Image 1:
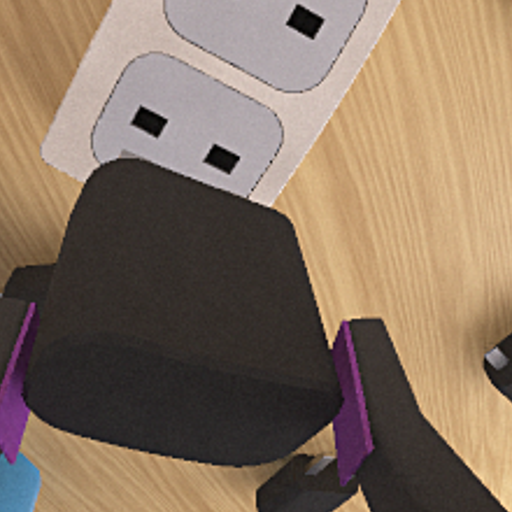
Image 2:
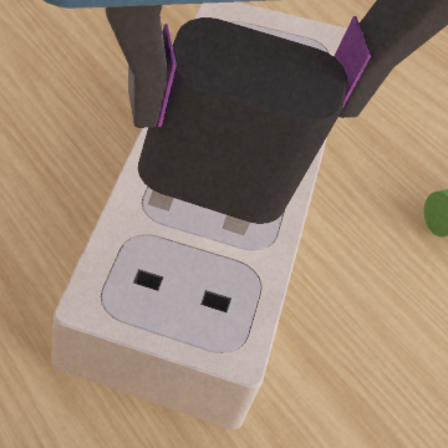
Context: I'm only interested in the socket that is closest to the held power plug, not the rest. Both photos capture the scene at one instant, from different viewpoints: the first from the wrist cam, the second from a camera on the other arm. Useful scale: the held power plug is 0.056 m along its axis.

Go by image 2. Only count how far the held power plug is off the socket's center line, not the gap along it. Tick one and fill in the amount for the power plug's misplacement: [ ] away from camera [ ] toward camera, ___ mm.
Away from camera, 3.6 mm
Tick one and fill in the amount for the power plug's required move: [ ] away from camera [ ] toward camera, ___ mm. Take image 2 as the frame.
Toward camera, 3.6 mm
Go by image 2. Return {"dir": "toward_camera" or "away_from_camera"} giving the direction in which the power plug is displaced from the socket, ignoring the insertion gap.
{"dir": "away_from_camera"}
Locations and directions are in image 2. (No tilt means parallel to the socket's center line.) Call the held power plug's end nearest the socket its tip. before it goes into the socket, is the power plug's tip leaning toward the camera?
no
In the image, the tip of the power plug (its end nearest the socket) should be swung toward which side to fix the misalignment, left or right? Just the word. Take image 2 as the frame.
right
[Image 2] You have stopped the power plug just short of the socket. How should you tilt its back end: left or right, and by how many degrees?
Left, 5°
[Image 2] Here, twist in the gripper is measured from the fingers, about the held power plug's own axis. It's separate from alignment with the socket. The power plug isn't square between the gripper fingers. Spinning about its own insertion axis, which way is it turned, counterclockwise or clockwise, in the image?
clockwise
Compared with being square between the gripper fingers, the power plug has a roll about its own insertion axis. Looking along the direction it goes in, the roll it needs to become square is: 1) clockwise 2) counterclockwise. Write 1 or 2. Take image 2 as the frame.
2
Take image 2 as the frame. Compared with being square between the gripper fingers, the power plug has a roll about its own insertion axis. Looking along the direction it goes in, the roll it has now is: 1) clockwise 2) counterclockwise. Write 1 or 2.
1
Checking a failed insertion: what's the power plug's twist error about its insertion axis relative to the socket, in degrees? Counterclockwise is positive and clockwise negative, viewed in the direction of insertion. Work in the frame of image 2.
3°
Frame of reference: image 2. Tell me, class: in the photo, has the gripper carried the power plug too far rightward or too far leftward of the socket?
It has carried it too far leftward.
